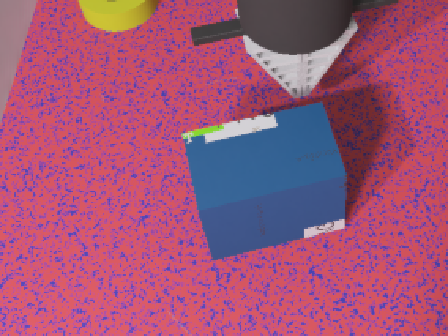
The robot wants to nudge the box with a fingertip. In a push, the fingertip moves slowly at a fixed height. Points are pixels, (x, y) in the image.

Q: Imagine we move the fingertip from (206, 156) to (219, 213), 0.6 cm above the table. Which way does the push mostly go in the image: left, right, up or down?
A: down

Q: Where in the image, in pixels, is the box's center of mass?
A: (266, 182)

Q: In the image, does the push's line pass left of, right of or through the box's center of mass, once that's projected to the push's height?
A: Left of it

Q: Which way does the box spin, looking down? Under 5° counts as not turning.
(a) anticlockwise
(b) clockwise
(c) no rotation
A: a
